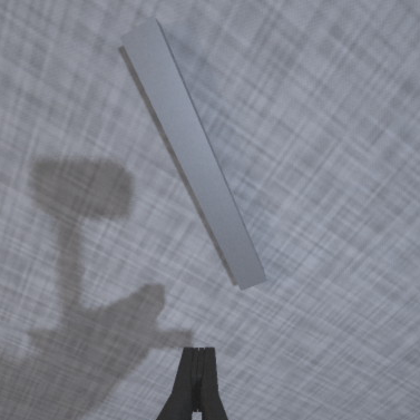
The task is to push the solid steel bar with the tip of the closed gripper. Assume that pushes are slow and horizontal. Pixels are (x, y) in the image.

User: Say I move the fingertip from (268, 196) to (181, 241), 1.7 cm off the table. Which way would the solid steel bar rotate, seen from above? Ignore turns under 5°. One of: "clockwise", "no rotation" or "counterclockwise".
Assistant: clockwise
